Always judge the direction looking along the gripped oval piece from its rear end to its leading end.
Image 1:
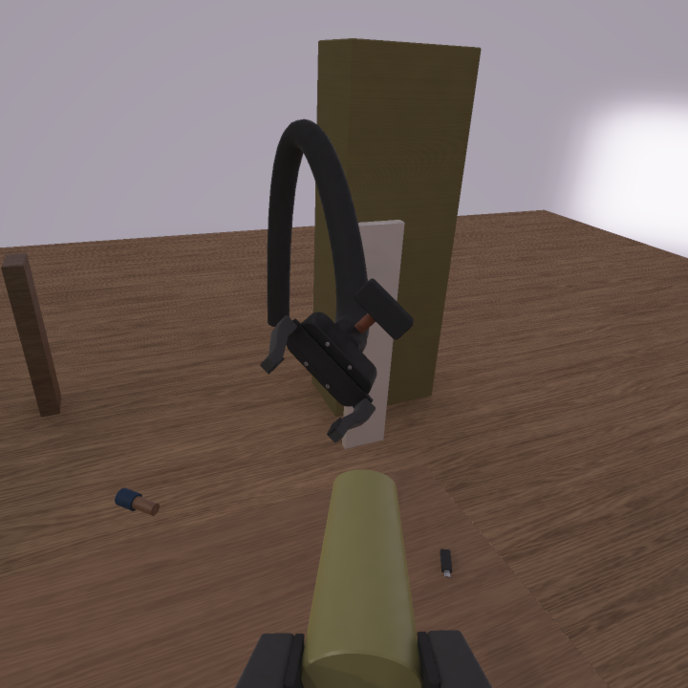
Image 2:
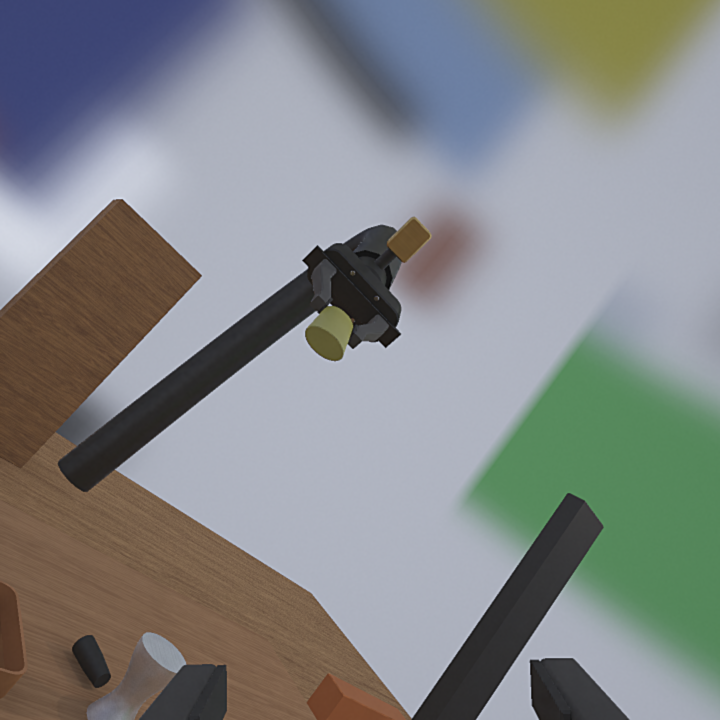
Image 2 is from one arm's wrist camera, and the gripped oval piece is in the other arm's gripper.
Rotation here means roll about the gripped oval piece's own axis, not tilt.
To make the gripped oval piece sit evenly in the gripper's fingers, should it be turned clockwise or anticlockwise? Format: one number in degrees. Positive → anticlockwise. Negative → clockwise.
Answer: 5.4
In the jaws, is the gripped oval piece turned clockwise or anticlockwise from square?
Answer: clockwise
